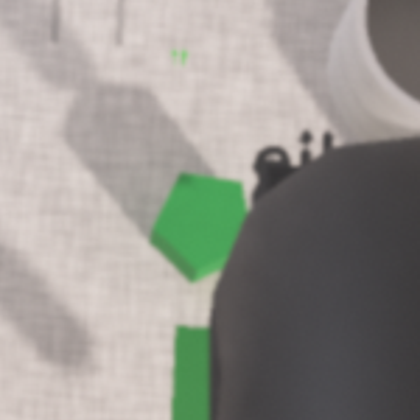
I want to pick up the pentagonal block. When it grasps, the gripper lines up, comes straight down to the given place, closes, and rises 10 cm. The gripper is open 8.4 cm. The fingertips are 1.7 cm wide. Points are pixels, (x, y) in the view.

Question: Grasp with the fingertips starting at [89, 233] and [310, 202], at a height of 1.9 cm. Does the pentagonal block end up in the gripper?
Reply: Yes
